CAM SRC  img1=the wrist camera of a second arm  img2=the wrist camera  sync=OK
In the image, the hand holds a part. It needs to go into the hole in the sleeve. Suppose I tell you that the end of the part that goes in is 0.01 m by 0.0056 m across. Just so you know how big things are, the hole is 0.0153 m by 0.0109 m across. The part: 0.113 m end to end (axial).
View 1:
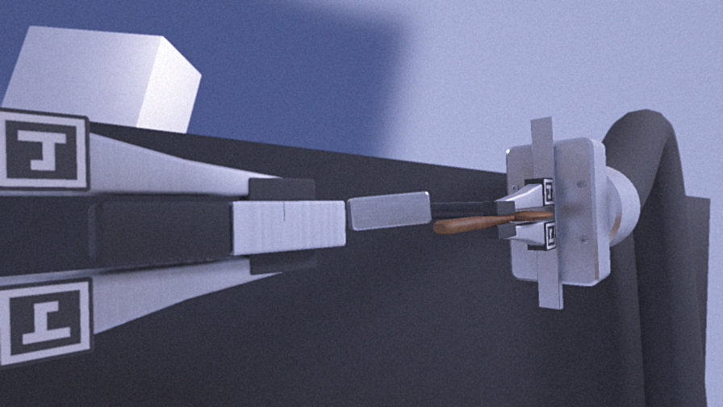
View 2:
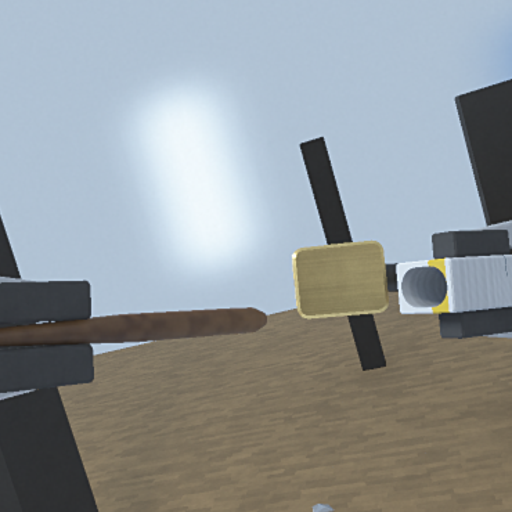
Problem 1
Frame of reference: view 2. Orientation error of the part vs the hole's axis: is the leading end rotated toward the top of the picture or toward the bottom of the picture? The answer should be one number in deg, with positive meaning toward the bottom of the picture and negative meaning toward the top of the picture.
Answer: 1
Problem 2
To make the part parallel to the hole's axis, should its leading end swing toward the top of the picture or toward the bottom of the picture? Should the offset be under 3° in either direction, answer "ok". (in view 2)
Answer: ok
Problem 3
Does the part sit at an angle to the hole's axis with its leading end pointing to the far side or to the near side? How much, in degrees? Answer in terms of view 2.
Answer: 9° to the far side
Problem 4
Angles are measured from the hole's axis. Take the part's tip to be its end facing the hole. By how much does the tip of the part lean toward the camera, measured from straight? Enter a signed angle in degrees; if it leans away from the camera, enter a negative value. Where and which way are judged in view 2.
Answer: -9°
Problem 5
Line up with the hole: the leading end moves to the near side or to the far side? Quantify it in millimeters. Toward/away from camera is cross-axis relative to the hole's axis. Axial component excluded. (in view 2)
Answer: 0.7 mm to the far side
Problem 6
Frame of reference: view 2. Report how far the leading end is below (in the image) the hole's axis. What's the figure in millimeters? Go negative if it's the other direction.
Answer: 4.3
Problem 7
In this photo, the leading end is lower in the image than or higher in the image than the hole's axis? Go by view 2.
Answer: lower
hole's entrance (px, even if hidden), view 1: (329, 222)
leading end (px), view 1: (439, 227)
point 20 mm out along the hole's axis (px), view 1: (375, 220)
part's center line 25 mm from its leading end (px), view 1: (468, 223)
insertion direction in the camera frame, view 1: [-0.79, 0.02, -0.62]
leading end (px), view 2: (257, 319)
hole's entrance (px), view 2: (423, 287)
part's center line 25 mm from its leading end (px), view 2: (172, 325)
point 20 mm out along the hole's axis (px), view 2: (367, 291)
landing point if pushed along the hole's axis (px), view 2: (427, 302)
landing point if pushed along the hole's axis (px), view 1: (328, 235)
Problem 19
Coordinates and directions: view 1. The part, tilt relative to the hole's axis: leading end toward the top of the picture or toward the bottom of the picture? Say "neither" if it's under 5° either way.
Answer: neither
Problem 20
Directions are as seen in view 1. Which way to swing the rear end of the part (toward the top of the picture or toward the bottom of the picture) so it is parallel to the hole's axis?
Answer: down
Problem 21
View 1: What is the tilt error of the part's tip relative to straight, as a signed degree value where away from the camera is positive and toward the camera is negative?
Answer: -9°
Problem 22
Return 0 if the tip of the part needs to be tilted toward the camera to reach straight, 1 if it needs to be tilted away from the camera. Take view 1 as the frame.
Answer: 1
